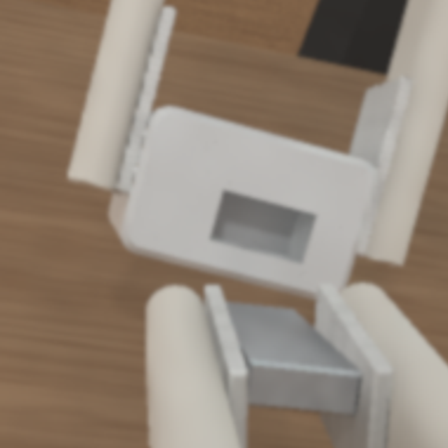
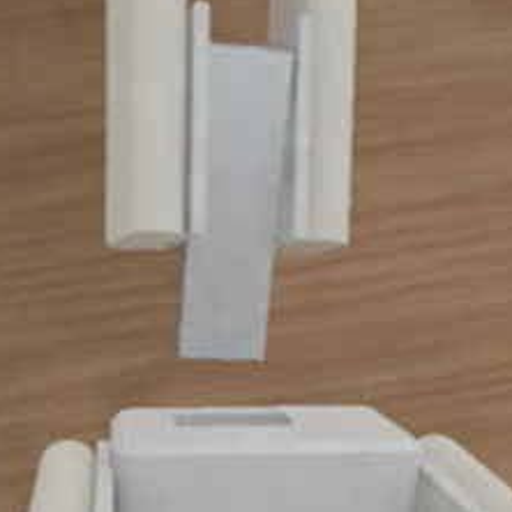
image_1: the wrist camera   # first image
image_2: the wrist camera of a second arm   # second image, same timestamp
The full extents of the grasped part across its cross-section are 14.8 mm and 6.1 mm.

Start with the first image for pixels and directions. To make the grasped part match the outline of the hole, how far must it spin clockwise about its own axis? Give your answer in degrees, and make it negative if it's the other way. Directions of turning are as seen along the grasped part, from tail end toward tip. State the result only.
8
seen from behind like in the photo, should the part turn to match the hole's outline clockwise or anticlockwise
clockwise
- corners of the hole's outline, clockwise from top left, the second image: (172, 414), (284, 412), (296, 425), (176, 427)
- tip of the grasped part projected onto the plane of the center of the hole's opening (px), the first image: (242, 313)
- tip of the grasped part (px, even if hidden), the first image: (250, 320)
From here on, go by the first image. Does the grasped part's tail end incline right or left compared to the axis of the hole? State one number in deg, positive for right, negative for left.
-4
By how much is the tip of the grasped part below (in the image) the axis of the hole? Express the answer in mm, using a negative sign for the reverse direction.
16.3
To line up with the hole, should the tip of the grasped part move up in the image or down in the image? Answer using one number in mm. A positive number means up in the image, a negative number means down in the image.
16.3
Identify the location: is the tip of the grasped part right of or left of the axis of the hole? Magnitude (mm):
left, 3.6 mm
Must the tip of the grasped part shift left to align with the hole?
no
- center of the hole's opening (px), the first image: (263, 227)
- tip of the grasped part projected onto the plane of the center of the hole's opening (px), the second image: (215, 399)
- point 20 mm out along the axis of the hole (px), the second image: (234, 292)
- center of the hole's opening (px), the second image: (232, 419)
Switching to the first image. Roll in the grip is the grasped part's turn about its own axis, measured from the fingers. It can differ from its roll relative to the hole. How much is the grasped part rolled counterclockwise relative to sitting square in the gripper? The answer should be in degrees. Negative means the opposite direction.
-7
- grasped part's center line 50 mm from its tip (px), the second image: (242, 50)
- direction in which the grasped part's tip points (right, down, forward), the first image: [-0.02, -0.16, 0.99]
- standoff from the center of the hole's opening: 7.3 mm
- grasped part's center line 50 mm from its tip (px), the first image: (302, 389)
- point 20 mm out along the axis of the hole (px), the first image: (289, 238)
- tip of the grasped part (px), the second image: (216, 359)
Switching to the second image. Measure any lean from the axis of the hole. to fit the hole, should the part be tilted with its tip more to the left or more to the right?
right
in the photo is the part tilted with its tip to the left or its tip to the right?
left
